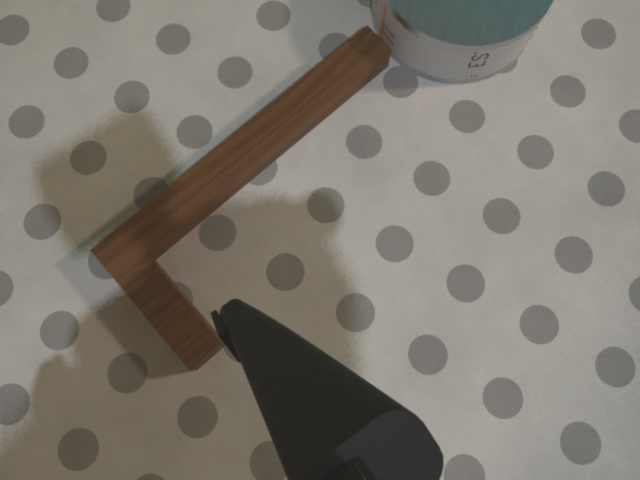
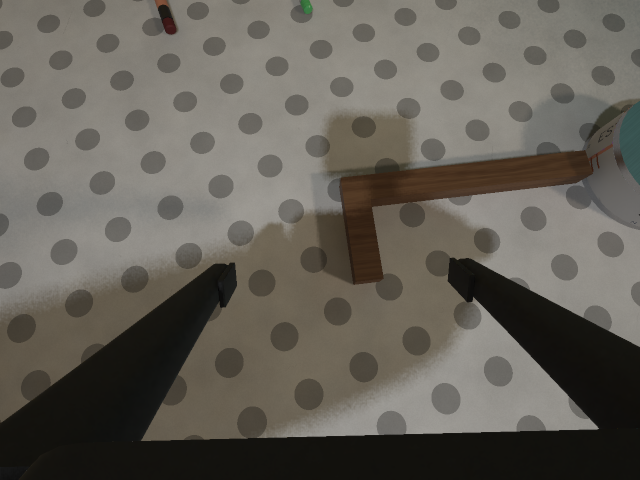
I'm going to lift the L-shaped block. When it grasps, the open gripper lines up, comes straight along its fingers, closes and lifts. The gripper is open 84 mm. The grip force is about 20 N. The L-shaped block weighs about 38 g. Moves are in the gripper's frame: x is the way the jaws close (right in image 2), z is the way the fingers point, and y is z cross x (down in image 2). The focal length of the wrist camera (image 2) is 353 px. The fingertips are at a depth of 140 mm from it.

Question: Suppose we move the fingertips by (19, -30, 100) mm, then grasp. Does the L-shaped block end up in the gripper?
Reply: No

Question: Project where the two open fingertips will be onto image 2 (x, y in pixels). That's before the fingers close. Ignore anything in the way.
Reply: (294, 172) and (424, 169)

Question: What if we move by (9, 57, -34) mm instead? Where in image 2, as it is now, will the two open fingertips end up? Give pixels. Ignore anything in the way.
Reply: (255, 460) and (495, 454)

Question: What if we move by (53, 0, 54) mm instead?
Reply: (354, 235) and (508, 232)
